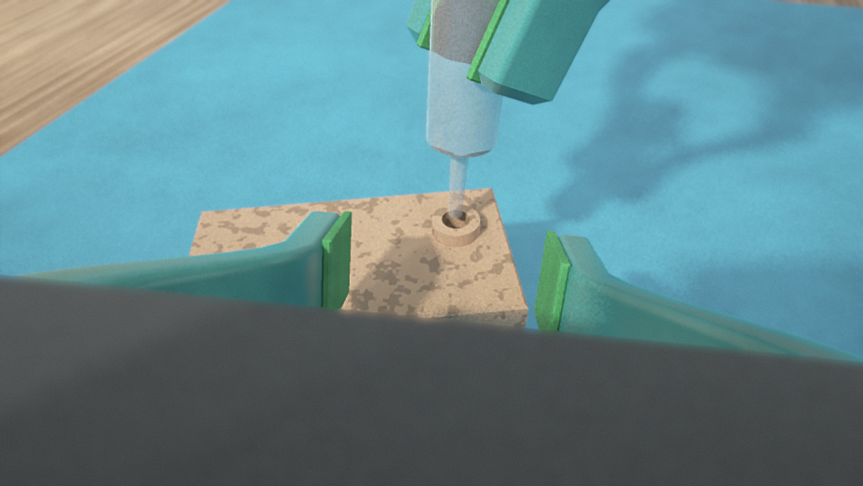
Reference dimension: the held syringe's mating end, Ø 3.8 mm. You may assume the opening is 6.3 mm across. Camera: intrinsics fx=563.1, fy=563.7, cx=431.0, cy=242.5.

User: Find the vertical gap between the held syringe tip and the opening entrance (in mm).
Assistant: 0.6 mm
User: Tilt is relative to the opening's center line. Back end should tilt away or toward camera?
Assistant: toward
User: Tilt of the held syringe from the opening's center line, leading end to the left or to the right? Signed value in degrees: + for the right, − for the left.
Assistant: -3
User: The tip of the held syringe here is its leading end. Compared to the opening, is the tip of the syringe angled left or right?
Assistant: Left.
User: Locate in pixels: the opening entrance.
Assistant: (455, 219)
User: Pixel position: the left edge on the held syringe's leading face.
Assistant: (448, 213)
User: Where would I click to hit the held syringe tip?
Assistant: (455, 213)
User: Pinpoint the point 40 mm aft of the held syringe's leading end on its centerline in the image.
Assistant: (470, 38)
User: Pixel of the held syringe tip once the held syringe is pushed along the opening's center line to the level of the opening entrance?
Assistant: (455, 215)
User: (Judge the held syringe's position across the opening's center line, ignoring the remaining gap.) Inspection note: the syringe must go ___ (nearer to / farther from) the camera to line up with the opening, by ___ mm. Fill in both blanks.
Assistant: Nearer to, 1.2 mm
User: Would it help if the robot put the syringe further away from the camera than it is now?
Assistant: No
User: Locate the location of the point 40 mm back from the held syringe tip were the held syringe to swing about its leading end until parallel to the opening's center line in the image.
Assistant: (457, 40)
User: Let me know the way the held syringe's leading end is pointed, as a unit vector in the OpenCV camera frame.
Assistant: [-0.04, 0.74, 0.67]
